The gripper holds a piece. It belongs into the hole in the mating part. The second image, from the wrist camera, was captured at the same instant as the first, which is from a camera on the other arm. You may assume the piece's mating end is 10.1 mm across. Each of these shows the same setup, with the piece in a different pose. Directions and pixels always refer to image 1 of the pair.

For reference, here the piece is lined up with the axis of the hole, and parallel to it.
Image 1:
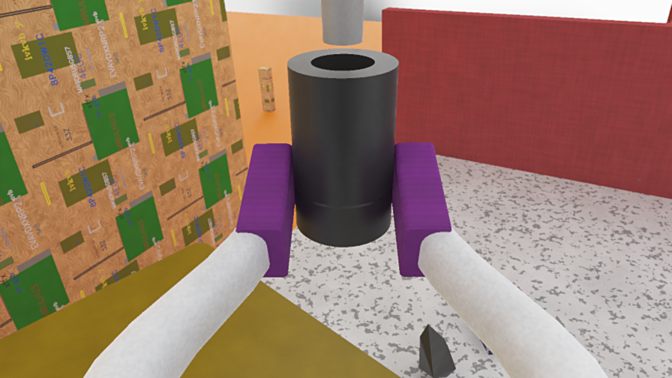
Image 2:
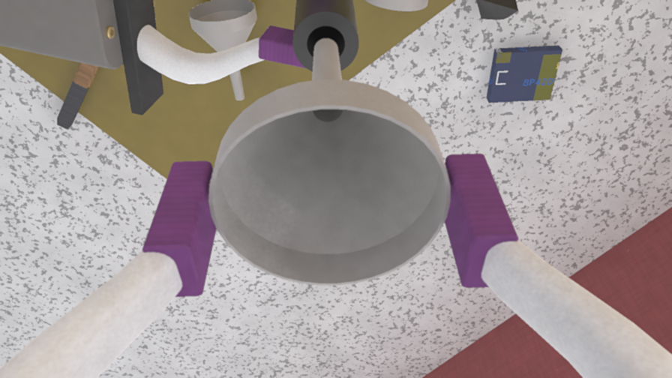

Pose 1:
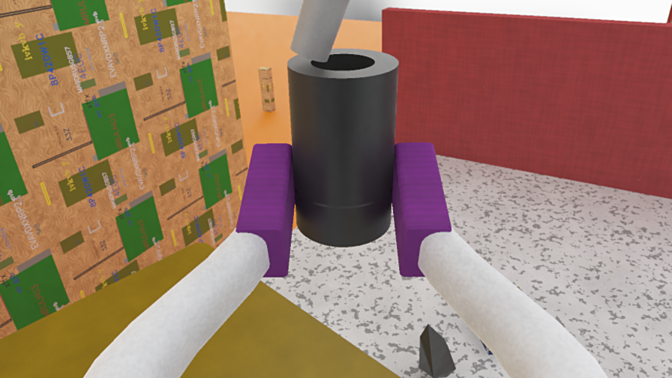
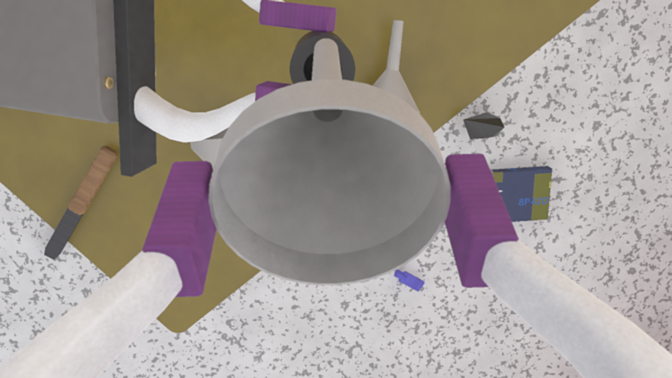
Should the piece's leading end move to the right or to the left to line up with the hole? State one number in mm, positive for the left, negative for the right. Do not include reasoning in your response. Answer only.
-6.9
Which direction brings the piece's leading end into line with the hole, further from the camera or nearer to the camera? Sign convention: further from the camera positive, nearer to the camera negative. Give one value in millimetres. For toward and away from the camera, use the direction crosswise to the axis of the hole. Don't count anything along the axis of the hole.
-0.7
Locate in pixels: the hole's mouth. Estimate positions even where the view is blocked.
(342, 61)
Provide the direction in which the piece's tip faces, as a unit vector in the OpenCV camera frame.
[-0.34, 0.83, 0.44]
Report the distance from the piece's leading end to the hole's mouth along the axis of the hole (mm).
1.5

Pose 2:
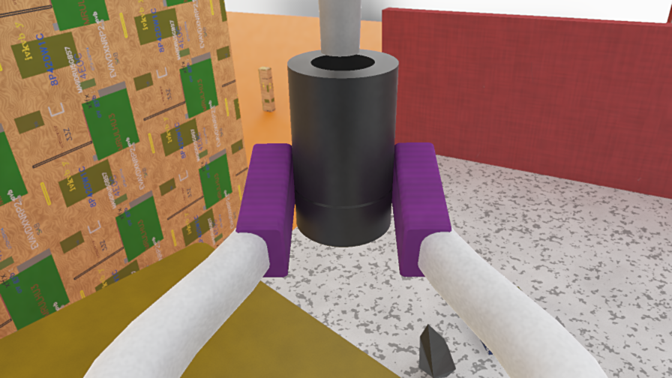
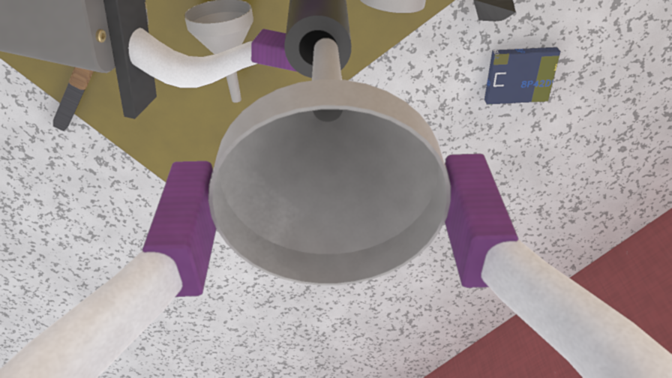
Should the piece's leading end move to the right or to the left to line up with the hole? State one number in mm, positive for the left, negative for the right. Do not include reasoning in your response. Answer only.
-0.5
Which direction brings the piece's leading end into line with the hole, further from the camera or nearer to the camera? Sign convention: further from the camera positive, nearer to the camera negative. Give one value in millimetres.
-2.7
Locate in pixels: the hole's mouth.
(342, 61)
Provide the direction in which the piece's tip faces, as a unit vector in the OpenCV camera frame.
[0.01, 0.87, 0.49]
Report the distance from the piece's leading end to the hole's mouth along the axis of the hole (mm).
1.5
